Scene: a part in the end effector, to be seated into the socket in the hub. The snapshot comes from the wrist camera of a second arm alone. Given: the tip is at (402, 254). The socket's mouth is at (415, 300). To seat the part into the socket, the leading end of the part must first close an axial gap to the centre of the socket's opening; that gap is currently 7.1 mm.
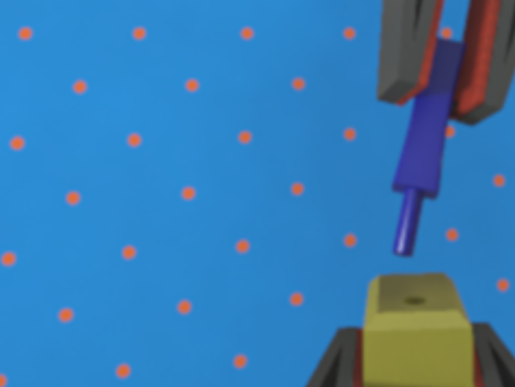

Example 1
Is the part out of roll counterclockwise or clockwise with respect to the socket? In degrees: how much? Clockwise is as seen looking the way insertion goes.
Hard to tell from this view: probably between 6 deg clockwise and 24 deg counterclockwise. I'd look again from closer, or from another side.
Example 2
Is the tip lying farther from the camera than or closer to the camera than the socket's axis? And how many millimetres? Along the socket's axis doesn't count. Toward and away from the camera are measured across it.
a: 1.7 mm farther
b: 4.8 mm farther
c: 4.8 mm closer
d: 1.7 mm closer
c
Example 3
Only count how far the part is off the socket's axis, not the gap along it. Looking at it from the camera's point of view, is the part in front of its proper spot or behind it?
front
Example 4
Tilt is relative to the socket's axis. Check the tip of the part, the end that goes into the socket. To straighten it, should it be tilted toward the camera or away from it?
Away from it
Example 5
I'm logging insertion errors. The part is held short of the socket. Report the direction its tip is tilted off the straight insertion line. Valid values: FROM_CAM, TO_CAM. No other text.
TO_CAM
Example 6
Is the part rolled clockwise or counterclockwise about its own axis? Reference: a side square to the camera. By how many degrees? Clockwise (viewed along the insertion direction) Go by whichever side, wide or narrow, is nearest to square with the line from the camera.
Can't tell exactly from this view: somewhere between 25 deg clockwise and 5 deg counterclockwise. A closer look or another angle would help.
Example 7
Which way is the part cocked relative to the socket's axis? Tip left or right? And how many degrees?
Left, 12 deg
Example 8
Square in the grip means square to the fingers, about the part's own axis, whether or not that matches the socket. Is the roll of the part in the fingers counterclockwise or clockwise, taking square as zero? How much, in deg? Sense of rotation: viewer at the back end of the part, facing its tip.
Hard to tell from this view: somewhere between 29 deg clockwise and 1 deg counterclockwise. A closer look or another angle would help.
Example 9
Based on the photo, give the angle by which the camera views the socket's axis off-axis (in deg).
78 deg
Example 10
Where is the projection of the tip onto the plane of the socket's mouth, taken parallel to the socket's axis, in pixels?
(402, 309)
